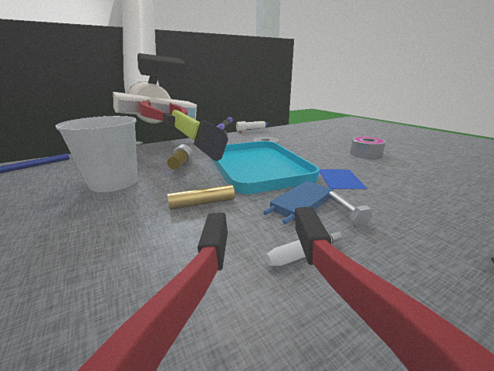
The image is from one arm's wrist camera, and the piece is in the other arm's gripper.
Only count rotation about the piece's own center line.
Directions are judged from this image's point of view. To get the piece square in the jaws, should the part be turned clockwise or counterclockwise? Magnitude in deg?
12° counterclockwise
